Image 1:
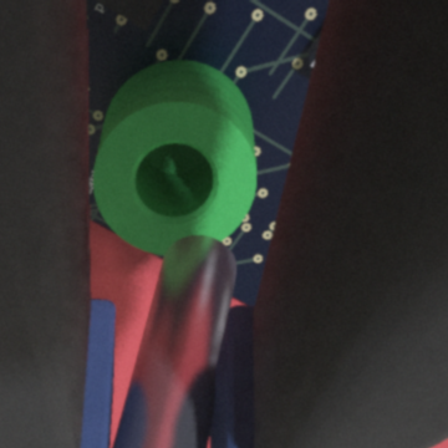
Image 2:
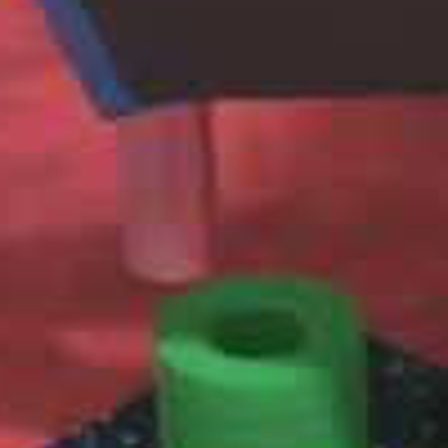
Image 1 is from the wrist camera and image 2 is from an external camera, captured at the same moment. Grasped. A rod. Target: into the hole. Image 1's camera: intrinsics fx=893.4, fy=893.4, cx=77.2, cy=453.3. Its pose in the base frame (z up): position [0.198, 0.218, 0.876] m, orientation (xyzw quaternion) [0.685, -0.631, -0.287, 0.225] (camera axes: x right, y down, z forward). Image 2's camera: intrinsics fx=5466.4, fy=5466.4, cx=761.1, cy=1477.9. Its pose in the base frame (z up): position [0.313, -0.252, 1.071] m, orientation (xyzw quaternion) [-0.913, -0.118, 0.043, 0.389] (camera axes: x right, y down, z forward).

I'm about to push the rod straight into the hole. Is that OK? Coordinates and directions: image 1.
Not yet. Tilt the rod's tail end 6° right and 3° toward the camera, pivoting on its tip. Shift the rod 3.8 mm left and 7.3 mm toward the camera. Then push it straight in.
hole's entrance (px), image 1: (173, 183)
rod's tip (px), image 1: (199, 267)
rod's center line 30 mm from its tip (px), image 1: (166, 418)
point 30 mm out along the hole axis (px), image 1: (165, 304)
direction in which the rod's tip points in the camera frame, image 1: [0.21, -0.70, 0.69]
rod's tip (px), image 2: (175, 261)
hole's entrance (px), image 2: (258, 328)
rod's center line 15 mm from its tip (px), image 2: (163, 123)
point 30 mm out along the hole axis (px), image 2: (242, 70)
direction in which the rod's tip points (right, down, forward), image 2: [0.02, 0.79, 0.61]
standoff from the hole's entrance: 9.6 mm
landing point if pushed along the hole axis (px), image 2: (181, 341)
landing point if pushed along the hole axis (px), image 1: (199, 232)
